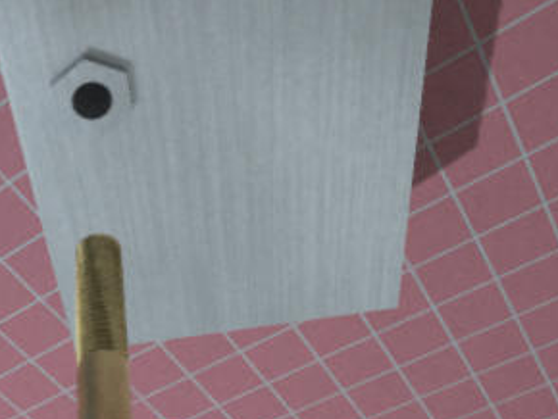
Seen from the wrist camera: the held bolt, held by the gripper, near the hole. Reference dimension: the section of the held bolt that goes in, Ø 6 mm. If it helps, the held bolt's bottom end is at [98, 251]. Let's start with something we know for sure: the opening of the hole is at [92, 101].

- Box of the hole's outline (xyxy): [71, 81, 112, 119]
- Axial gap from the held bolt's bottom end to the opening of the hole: 34.1 mm
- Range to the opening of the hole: 14.1 cm
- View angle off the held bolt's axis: 38°
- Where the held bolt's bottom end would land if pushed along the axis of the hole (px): [93, 112]
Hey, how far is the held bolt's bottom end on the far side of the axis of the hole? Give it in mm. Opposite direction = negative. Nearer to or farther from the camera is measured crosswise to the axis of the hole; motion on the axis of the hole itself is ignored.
2.0
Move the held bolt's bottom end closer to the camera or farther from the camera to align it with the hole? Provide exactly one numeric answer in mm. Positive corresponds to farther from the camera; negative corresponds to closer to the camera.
-2.0
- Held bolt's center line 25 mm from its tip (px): [103, 394]
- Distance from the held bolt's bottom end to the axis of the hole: 2.0 mm
